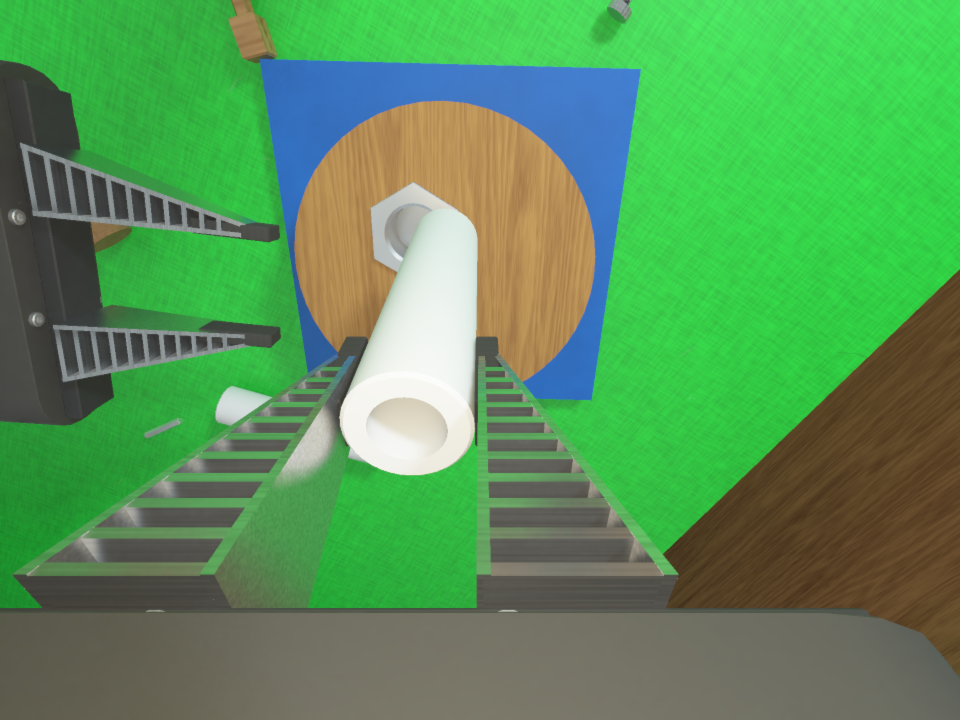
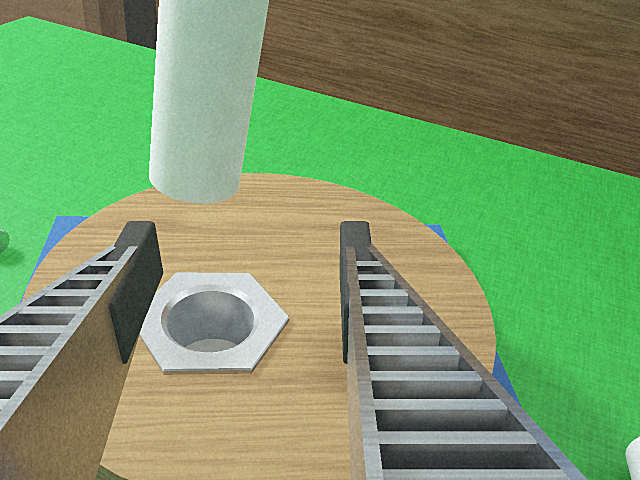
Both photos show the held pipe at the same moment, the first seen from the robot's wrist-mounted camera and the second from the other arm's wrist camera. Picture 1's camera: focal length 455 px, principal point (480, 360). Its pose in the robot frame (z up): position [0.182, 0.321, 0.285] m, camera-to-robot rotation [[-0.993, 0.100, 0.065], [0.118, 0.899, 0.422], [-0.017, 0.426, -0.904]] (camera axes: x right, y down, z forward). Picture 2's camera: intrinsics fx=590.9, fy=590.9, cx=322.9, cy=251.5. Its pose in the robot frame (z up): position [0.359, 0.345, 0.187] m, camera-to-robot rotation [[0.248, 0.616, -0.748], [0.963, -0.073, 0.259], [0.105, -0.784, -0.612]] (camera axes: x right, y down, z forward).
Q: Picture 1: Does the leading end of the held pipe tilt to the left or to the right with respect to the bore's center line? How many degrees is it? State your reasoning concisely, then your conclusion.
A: Leading end at (445, 240)
50 mm back along its center line: (436, 288)
If it were straight, that would be at (432, 270)
The difference has a component of 2.6 px to the right
At about 3.1 px/mm, that's 2.6 / 3.1 = 0.8 mm
Its back end leans asin(0.8 / 50) = 1° that way, so its leading end points to the left
Answer: Left, 1°
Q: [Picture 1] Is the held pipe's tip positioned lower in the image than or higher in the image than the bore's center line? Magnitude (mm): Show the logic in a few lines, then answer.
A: Leading end at (445, 240), bore at (414, 235)
Gap along the axis ≈ 38.9 mm
Pushed straight in, it lands at (452, 226)
Its miss has a component of 9.4 px toward the top of the picture
Scale that way ≈ 2.06 px/mm
Offset = 9.4 / 2.06 = 4.6 mm
Answer: Higher, 4.6 mm
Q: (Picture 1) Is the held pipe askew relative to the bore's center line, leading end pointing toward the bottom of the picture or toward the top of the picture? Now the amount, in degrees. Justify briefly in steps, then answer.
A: Leading end at (445, 240)
50 mm back along its center line: (436, 288)
If it were straight, that would be at (432, 270)
The difference has a component of 18.3 px toward the bottom of the picture
At about 3.05 px/mm, that's 18.3 / 3.05 = 6.0 mm
Its back end leans asin(6.0 / 50) = 7° that way, so its leading end points toward the top of the picture
Answer: Up, 7°
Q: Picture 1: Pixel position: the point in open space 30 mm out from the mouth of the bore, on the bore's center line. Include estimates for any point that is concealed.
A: (405, 247)
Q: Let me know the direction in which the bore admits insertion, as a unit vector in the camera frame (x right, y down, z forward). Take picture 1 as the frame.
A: [0.02, -0.43, 0.90]
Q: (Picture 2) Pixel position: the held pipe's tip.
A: (194, 178)
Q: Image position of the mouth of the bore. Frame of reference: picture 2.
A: (210, 316)
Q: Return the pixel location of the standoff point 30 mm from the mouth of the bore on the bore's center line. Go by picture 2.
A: (209, 240)
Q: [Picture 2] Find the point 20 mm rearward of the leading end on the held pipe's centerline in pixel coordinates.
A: (201, 117)
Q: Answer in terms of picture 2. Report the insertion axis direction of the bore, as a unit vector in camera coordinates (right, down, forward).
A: [-0.10, 0.78, 0.61]
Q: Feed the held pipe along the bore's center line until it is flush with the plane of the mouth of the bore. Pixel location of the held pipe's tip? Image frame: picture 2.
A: (198, 277)
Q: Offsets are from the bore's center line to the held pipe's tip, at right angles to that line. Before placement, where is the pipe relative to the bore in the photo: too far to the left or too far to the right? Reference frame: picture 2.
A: It's too far to the left.
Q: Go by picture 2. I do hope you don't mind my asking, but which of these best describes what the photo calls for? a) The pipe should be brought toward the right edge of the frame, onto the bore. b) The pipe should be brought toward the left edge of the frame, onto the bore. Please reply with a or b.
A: a
